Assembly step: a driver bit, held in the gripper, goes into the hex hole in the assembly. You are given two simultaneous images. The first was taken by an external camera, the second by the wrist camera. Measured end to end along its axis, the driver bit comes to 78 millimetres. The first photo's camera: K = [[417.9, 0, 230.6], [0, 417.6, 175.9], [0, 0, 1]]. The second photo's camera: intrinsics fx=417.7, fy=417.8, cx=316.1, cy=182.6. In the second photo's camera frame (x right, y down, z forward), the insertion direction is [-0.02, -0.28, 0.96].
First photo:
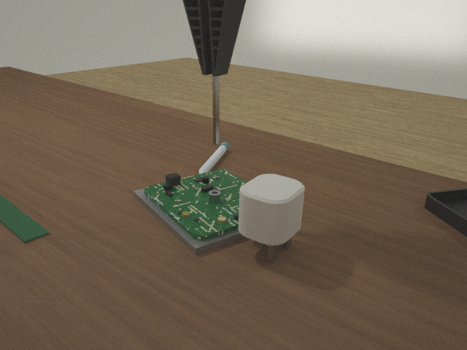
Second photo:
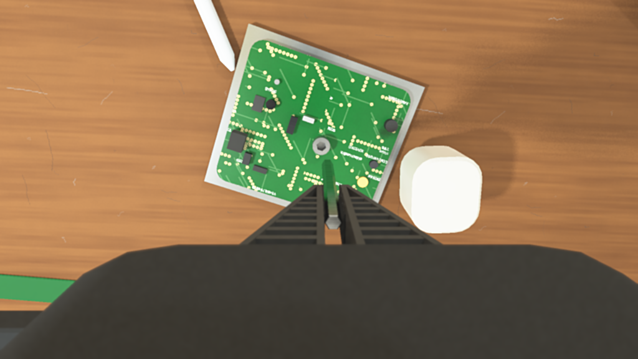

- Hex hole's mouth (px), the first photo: (214, 192)
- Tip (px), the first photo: (216, 143)
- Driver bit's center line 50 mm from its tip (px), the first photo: (215, 80)
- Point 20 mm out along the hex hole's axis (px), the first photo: (215, 170)
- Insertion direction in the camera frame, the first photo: [-0.03, 0.92, 0.40]
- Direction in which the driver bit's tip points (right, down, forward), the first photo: [0.00, 0.92, 0.39]
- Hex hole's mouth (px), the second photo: (321, 146)
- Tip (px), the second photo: (327, 164)
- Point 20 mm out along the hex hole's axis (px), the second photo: (322, 153)
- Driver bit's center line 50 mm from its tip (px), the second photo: (330, 195)
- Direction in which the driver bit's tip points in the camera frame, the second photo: [0.00, -0.29, 0.96]
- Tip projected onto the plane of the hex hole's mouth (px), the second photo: (323, 147)
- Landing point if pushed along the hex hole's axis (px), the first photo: (215, 193)

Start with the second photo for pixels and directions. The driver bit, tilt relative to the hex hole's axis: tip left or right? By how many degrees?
Right, 1°

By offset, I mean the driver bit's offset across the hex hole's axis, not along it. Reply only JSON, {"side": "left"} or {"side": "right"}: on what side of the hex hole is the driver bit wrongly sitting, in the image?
{"side": "right"}

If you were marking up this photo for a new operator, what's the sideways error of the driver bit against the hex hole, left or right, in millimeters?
Right, 1.6 mm

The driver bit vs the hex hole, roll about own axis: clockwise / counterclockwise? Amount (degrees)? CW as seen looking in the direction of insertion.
Counterclockwise, 19°

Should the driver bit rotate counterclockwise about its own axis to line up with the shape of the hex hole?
No
